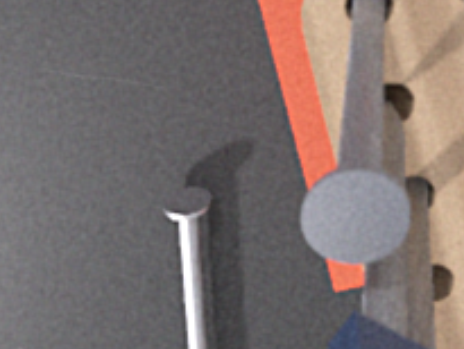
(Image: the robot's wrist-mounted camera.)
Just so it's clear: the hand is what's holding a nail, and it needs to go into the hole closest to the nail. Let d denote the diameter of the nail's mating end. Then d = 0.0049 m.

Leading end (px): (388, 102)
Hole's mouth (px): (391, 103)
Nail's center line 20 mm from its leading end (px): (386, 182)
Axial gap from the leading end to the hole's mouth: 1.3 mm
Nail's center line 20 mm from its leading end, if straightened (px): (387, 182)
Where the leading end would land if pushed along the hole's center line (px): (388, 98)
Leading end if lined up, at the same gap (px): (391, 108)

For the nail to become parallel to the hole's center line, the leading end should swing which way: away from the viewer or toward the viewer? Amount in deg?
0°

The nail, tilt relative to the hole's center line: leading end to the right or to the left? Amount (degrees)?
0°

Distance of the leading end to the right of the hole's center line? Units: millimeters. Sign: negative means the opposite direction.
-0.5
